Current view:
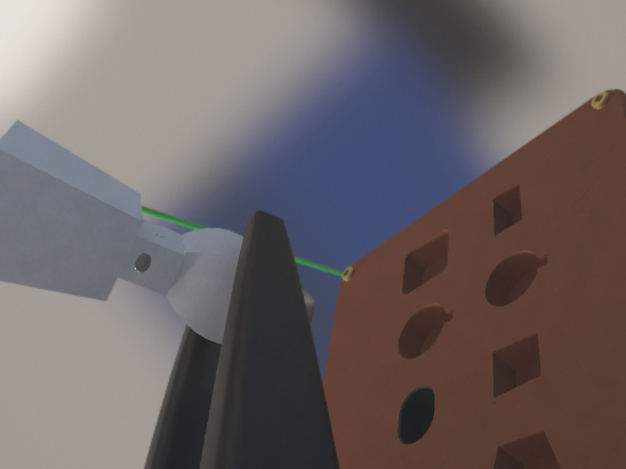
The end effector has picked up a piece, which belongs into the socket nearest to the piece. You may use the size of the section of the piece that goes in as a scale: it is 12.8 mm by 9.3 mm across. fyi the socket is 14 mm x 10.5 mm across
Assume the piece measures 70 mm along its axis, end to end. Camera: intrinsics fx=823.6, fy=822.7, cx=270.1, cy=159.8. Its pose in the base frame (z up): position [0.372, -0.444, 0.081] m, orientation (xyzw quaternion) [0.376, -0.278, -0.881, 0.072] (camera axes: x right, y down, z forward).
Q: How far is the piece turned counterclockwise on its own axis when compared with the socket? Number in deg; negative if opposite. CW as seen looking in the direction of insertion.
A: 33.6

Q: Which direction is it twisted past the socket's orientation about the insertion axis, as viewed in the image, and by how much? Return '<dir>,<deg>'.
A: counterclockwise,33.6

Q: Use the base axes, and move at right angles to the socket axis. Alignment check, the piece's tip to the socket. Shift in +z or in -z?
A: +z

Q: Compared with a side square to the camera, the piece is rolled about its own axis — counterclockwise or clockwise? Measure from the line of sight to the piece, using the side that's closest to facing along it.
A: clockwise

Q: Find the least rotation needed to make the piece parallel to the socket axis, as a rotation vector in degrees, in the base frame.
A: [-8, 9, 7]

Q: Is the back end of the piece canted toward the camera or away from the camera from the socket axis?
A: away

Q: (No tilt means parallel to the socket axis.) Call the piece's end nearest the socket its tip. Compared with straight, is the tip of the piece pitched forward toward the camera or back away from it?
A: The tip is pitched forward toward the camera.

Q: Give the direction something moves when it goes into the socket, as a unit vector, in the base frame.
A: [-0.77, -0.63, 0.00]

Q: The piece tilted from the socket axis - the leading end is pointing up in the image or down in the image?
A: up

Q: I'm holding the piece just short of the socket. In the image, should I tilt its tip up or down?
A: Down

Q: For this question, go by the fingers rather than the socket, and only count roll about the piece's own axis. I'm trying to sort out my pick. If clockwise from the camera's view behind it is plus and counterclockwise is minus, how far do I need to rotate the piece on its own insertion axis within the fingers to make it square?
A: 22.4°

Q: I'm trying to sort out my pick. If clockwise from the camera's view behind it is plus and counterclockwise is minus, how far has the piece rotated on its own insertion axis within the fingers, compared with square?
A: -22.4°

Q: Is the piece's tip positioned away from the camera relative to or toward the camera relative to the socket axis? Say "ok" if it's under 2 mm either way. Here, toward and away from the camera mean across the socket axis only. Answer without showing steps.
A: ok

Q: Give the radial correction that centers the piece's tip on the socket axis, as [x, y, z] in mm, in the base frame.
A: [1.6, -1.9, 1.8]
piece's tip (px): (302, 315)
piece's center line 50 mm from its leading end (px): (80, 226)
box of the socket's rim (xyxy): [399, 386, 433, 442]
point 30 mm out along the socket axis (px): (316, 342)
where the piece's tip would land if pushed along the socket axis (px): (422, 401)
